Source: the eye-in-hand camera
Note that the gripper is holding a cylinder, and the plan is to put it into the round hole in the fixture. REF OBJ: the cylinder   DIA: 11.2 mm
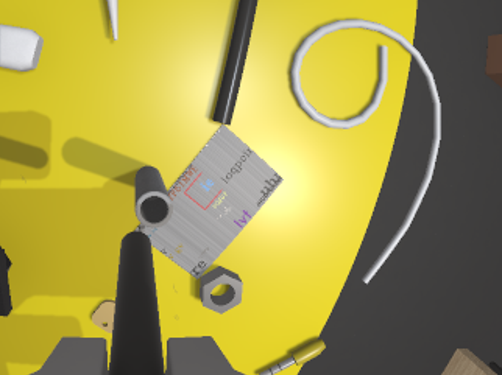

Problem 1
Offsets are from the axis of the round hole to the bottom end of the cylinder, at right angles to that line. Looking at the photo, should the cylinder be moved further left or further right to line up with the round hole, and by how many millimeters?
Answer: Further right, 8.1 mm
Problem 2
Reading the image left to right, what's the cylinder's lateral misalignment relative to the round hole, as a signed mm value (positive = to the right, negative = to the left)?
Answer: -8.1 mm
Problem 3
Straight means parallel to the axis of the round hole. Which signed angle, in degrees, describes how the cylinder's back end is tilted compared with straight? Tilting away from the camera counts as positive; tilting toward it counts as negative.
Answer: +2°
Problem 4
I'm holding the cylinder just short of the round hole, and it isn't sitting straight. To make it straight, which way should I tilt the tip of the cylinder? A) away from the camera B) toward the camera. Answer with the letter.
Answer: A
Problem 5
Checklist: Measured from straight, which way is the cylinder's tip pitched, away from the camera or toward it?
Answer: The tip is pitched 2° toward the camera.
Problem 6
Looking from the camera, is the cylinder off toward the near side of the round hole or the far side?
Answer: Far side
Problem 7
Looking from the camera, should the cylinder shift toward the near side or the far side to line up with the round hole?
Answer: Near side
